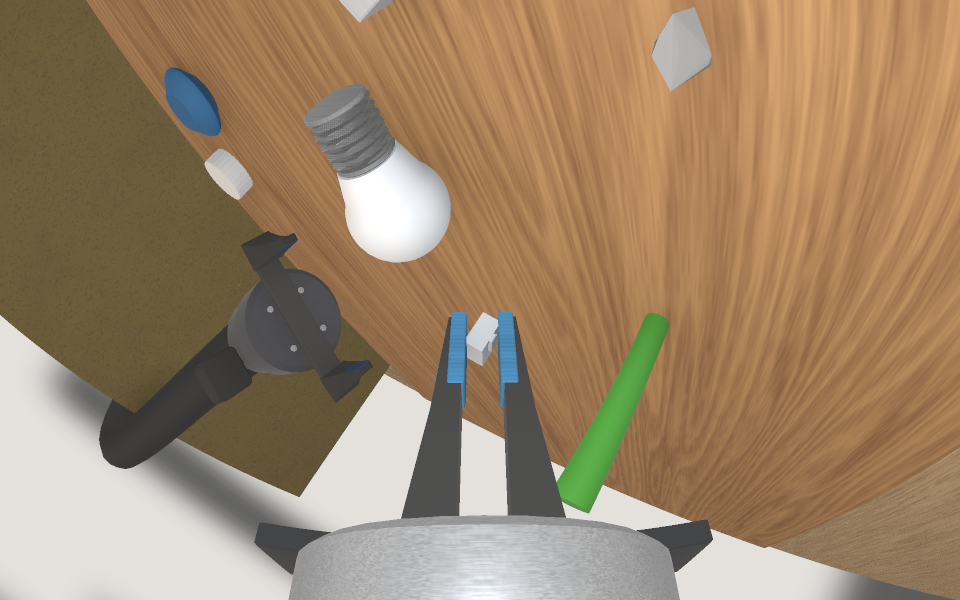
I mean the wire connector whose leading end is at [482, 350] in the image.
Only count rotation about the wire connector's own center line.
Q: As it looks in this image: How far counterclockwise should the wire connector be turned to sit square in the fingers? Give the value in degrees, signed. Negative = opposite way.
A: 31
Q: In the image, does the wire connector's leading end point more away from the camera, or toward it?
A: away
